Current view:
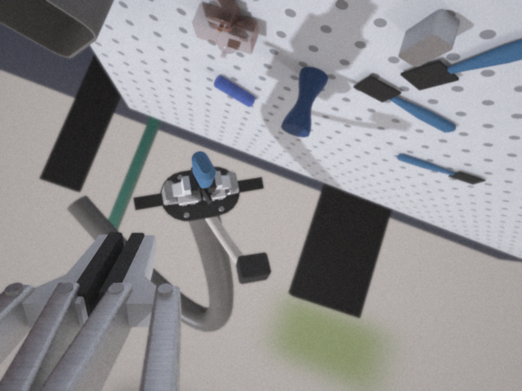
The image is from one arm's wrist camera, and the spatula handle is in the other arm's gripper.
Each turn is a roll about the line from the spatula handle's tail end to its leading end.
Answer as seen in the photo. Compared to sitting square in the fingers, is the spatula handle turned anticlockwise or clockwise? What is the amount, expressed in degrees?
20 degrees anticlockwise
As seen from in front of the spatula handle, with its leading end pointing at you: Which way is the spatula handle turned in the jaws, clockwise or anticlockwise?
anticlockwise
